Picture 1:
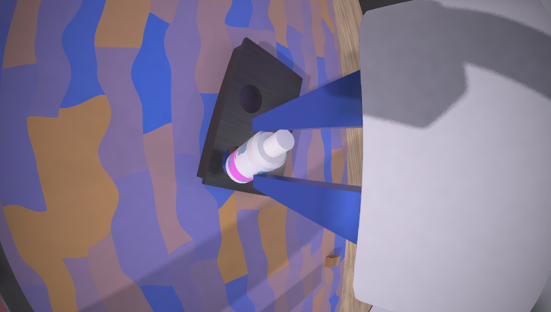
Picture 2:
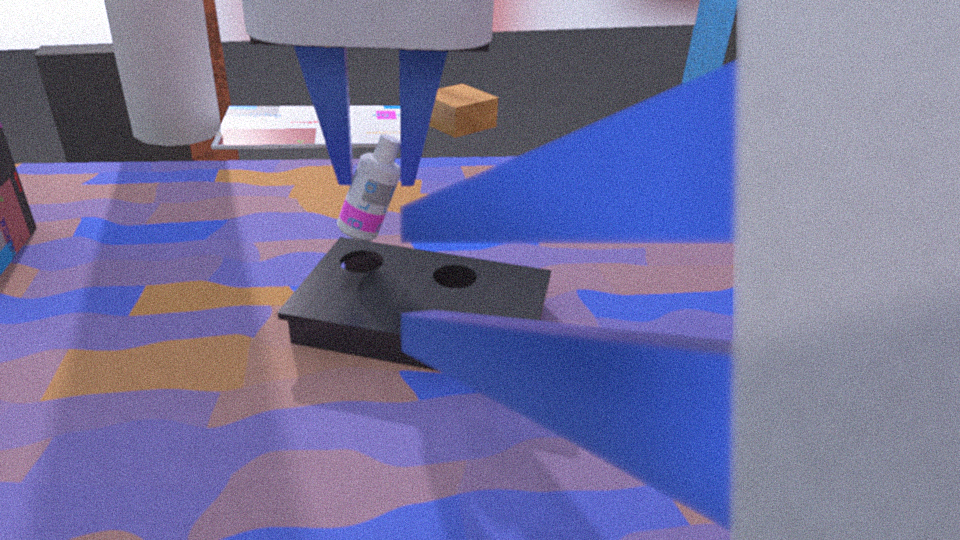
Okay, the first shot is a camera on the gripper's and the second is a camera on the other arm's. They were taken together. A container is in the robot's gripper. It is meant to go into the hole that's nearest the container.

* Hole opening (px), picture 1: [235, 161]
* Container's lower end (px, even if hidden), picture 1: [239, 168]
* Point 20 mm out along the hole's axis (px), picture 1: [252, 163]
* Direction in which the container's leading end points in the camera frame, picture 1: [-0.56, 0.33, 0.77]
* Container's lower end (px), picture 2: [355, 233]
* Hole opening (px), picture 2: [361, 261]
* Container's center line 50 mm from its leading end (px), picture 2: [389, 144]
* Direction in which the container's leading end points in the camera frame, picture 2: [-0.39, 0.86, 0.33]
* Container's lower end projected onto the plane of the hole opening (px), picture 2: [357, 255]
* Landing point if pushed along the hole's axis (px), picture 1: [228, 166]
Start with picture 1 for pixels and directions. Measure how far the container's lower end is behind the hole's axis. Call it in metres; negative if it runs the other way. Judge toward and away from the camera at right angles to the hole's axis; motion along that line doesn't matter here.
-0.0051
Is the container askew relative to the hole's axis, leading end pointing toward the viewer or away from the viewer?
Away
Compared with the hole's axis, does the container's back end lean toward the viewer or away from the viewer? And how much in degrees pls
Toward, 13°
